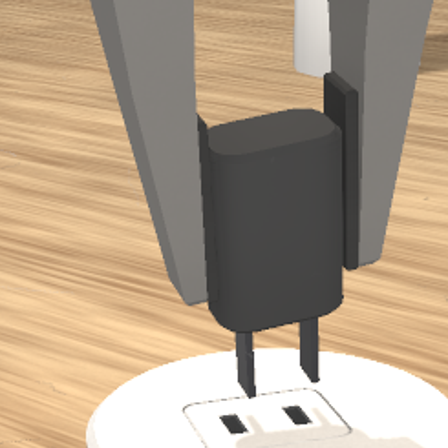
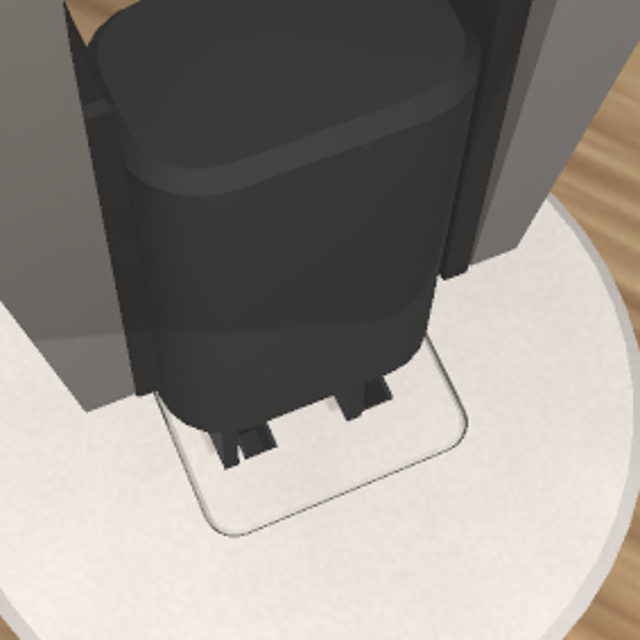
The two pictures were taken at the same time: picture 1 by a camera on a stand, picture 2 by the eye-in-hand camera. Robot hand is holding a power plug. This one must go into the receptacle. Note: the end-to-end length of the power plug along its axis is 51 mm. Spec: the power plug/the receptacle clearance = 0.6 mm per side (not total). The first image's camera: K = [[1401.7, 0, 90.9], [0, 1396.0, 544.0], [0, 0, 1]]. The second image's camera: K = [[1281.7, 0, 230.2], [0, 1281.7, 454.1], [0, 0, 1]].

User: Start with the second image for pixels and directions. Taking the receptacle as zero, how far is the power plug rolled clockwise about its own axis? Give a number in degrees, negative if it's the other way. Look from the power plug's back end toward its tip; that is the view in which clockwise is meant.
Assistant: -1

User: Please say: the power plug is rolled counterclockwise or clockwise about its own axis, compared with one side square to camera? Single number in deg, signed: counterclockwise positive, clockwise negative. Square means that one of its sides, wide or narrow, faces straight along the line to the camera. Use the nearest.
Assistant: 24

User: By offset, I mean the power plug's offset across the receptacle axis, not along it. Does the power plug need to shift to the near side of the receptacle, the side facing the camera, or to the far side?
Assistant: far

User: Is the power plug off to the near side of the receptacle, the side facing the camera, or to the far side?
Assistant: near

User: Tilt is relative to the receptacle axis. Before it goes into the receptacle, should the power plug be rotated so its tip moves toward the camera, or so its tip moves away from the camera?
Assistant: It should be rotated so its tip moves away from the camera.

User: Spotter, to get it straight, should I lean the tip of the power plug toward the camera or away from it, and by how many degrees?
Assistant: Away from the camera, 8°
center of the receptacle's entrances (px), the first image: (265, 419)
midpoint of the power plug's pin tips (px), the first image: (278, 383)
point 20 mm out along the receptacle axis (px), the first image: (267, 321)
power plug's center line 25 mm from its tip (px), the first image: (273, 266)
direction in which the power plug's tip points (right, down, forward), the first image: [0.12, 0.77, 0.62]
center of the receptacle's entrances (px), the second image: (303, 393)
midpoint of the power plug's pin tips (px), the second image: (280, 417)
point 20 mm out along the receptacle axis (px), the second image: (296, 317)
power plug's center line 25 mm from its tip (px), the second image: (280, 276)
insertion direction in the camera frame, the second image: [0.08, 0.28, 0.96]
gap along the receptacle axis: 5.6 mm
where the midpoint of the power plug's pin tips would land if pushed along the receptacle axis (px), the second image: (283, 435)
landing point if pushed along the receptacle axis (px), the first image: (278, 410)

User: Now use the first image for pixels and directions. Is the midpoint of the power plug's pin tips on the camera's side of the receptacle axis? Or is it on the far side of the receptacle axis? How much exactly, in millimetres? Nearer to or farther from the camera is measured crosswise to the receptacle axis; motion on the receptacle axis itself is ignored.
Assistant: 4.3 mm to the far side

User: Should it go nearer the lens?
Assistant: Yes
